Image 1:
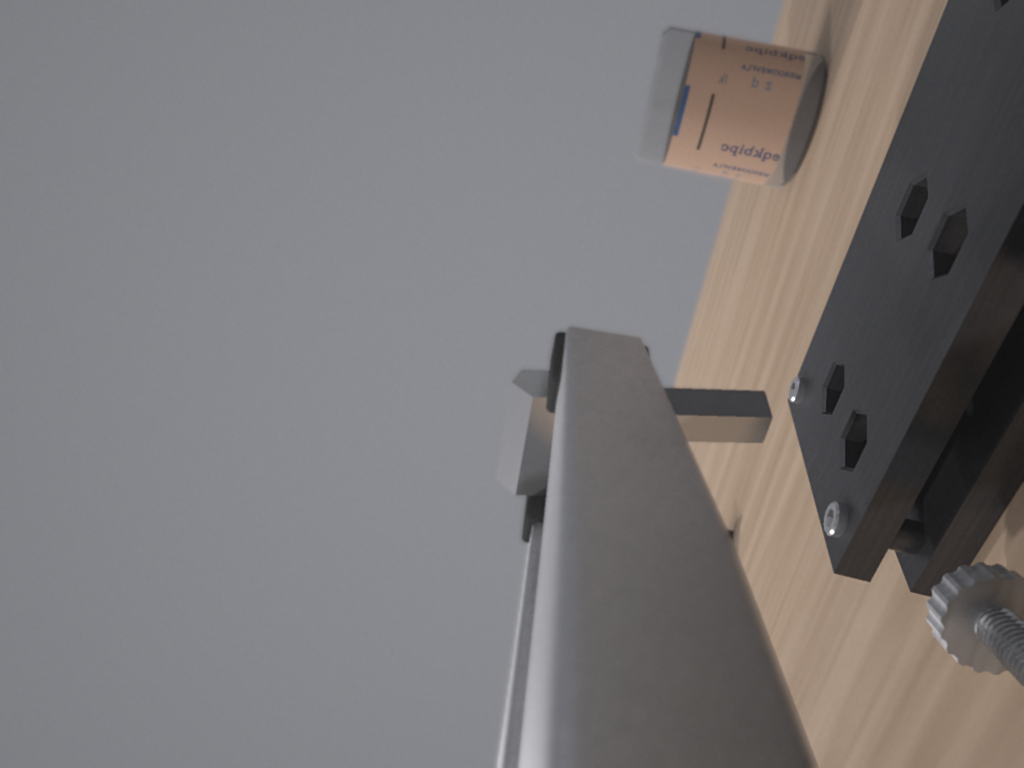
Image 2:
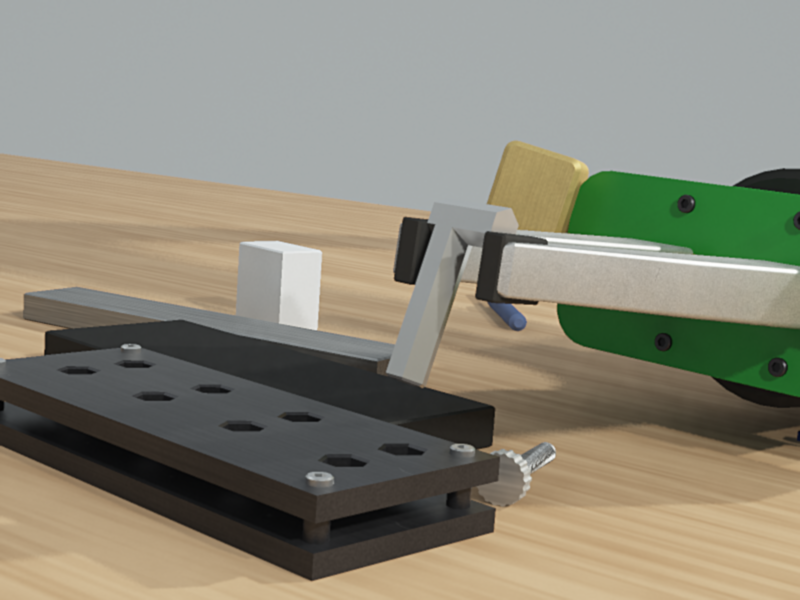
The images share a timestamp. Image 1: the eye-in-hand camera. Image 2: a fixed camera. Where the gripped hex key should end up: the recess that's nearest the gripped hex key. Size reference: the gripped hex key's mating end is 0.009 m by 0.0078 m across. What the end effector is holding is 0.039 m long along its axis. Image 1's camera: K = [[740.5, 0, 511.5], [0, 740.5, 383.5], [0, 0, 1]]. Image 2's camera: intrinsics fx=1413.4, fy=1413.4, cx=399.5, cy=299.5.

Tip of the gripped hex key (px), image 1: [758, 416]
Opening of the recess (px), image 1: [853, 440]
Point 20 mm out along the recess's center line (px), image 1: [719, 410]
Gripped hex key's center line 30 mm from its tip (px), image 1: [569, 411]
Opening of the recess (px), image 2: [402, 449]
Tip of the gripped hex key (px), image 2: [405, 382]
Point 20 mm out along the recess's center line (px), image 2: [409, 353]
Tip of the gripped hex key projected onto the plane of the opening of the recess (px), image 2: [400, 449]
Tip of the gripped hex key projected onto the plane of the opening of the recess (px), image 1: [852, 437]
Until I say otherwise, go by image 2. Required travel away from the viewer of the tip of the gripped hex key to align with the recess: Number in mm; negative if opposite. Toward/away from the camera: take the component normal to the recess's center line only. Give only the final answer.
0.5
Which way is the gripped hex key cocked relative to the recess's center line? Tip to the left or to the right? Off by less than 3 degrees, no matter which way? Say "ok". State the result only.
Left
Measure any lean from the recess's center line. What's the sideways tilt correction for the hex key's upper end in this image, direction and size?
Left, 14°
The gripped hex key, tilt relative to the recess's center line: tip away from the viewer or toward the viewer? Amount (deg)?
Toward, 15 degrees
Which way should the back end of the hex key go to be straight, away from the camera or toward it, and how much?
Toward the camera, 15 degrees.
